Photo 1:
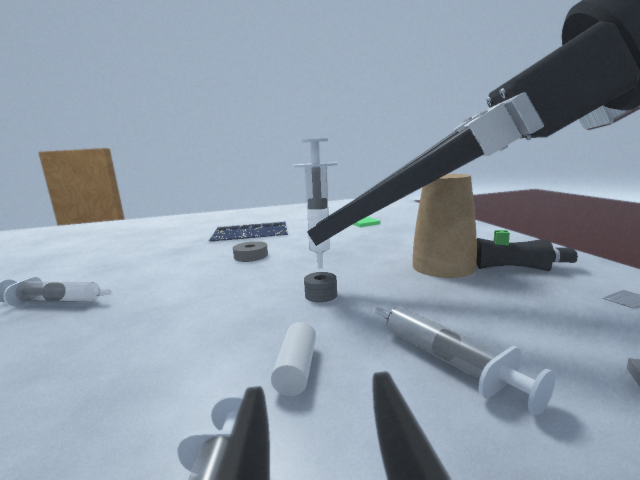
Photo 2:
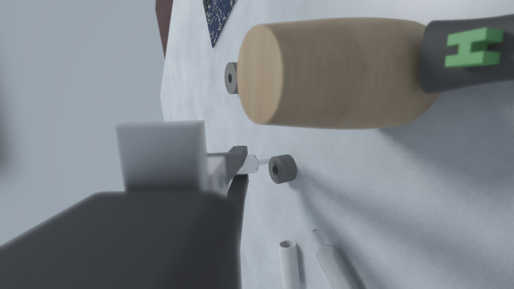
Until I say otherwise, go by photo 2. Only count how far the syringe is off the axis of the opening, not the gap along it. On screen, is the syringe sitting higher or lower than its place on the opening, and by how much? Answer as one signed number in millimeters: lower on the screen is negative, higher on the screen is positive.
+8.3 mm
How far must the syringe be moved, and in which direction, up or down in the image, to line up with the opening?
8.3 mm down
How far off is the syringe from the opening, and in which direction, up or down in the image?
8.3 mm up
